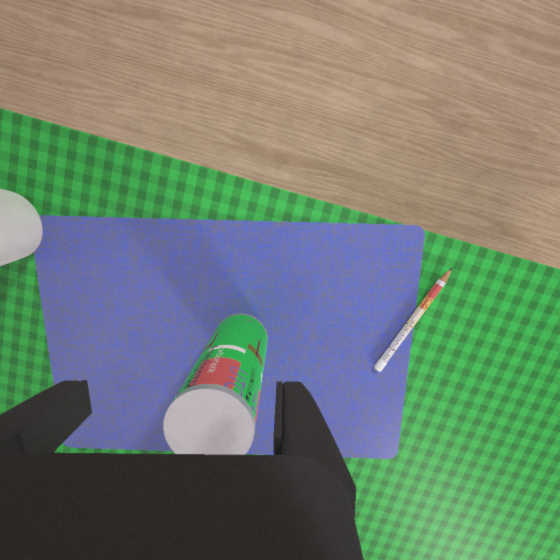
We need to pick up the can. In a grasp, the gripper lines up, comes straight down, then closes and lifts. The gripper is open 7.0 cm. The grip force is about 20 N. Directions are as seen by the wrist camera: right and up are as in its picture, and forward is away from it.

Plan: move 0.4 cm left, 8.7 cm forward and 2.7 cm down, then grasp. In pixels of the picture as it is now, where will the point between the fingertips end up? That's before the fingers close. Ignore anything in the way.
[219, 385]

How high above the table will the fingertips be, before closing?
10.6 cm

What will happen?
It's held firmly, and lifts cleanly.

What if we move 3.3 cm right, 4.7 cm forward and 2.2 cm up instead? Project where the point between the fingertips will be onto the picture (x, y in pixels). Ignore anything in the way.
[274, 320]

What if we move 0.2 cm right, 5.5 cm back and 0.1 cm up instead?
[101, 501]

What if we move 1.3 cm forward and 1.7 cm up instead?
[193, 343]
